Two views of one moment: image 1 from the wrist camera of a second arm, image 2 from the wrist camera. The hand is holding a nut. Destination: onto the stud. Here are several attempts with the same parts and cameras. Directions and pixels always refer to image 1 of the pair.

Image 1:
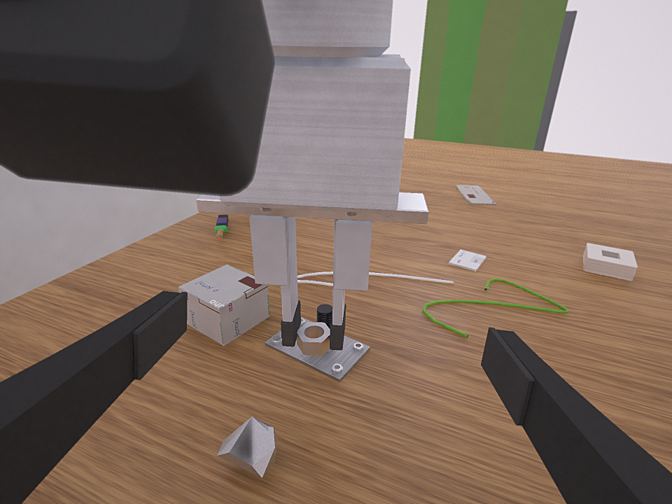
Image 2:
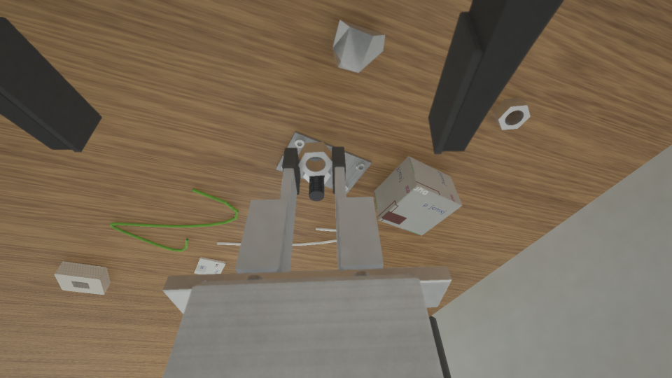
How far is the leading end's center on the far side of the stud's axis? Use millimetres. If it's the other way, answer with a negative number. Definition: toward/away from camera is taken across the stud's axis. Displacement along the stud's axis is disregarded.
-34.4
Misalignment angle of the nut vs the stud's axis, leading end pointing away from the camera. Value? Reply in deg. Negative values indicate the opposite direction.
+1
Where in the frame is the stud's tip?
(325, 308)
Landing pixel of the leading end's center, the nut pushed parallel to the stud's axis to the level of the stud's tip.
(314, 345)
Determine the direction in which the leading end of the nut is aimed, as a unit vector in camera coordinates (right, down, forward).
[0.01, 0.89, 0.45]

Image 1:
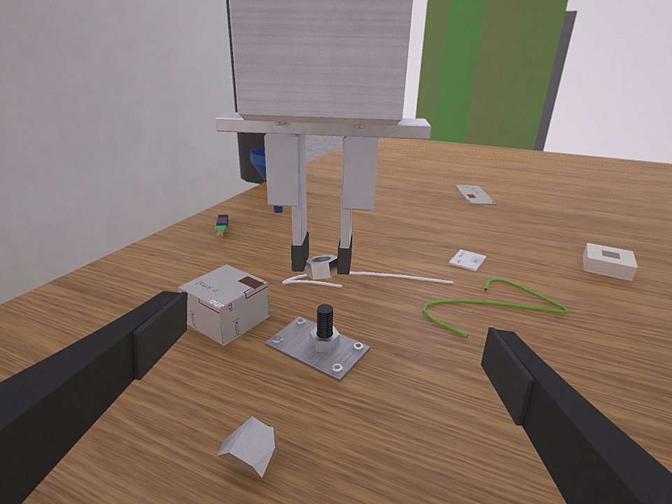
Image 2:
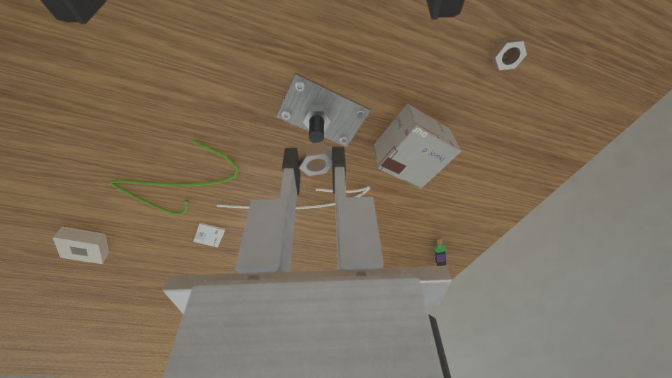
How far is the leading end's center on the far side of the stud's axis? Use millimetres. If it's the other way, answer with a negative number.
-10.4
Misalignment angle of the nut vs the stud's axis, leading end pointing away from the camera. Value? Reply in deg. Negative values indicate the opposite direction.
-12
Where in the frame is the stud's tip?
(325, 308)
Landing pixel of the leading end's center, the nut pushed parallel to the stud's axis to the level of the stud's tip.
(323, 318)
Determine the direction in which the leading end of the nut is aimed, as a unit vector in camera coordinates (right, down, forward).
[0.13, 0.96, 0.25]
